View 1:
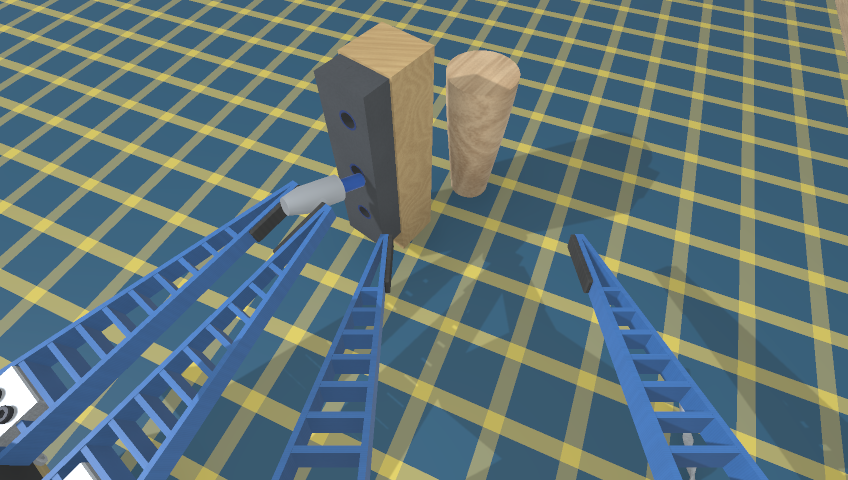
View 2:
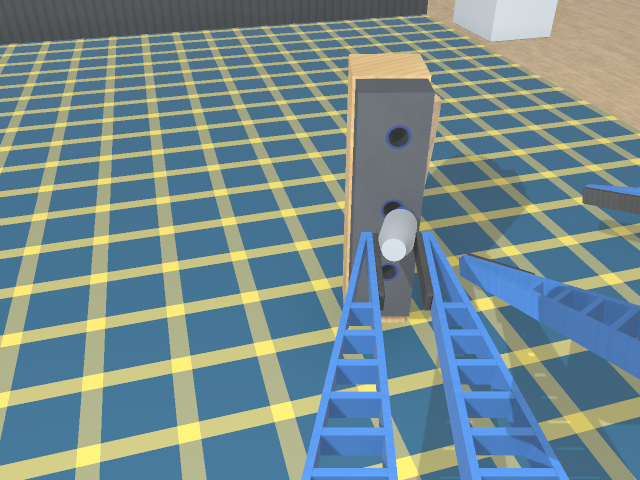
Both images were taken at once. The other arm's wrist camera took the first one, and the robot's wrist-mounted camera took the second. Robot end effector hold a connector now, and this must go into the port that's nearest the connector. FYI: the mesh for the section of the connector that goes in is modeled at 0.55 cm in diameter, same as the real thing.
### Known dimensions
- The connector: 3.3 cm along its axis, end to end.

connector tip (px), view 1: x=362, y=179
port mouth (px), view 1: x=357, y=171
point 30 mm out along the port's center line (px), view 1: x=299, y=220
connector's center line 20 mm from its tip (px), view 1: x=316, y=195
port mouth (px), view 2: x=392, y=209
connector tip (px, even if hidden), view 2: x=403, y=213
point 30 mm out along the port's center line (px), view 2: x=404, y=265
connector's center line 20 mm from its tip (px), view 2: x=397, y=234
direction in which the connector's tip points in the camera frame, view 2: [0.21, -0.35, 0.91]
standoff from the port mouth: 0.8 mm
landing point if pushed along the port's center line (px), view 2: x=402, y=212
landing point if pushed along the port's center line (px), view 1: x=363, y=177

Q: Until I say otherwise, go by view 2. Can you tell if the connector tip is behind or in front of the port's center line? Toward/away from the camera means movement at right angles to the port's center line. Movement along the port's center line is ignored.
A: behind

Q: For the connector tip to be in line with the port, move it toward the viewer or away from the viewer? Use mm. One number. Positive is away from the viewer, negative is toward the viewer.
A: -1.9

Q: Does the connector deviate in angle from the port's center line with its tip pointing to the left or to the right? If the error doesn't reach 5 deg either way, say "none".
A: right

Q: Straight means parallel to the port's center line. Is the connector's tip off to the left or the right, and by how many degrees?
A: The right, 9°

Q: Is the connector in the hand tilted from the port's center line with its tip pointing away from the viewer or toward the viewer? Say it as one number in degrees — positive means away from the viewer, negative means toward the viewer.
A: 16

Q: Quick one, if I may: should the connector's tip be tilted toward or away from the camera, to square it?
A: Toward
